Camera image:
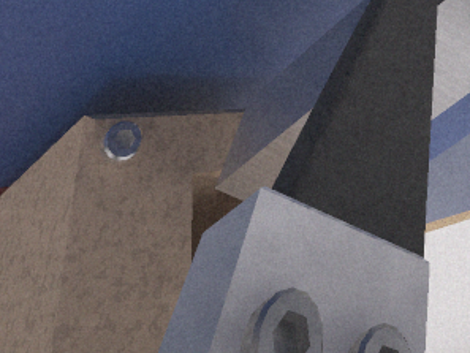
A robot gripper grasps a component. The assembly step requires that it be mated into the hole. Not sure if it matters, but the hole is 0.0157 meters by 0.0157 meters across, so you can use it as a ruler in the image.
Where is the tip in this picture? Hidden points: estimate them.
(269, 158)

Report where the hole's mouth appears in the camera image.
(234, 217)

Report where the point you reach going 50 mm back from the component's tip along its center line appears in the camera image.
(452, 11)

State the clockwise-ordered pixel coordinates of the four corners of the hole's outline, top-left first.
(192, 174), (269, 164), (276, 260), (190, 283)

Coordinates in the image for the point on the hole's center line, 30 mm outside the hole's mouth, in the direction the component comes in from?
(337, 142)

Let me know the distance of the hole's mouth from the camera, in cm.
13.5 cm

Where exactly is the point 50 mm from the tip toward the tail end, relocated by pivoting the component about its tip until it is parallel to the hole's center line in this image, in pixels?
(457, 15)

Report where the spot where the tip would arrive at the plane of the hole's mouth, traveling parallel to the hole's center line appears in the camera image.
(233, 185)

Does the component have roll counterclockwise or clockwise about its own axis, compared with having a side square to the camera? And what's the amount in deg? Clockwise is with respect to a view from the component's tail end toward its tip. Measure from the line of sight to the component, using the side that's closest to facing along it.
Counterclockwise, 36 degrees

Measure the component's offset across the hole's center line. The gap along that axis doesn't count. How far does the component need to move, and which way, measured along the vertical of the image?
5 mm toward the bottom

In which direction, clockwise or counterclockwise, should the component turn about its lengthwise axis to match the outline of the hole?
Counterclockwise

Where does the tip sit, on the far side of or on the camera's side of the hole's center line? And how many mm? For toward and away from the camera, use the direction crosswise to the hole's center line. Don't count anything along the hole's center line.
Far side, 2 mm

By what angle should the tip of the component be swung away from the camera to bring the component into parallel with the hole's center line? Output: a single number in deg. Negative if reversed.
-1
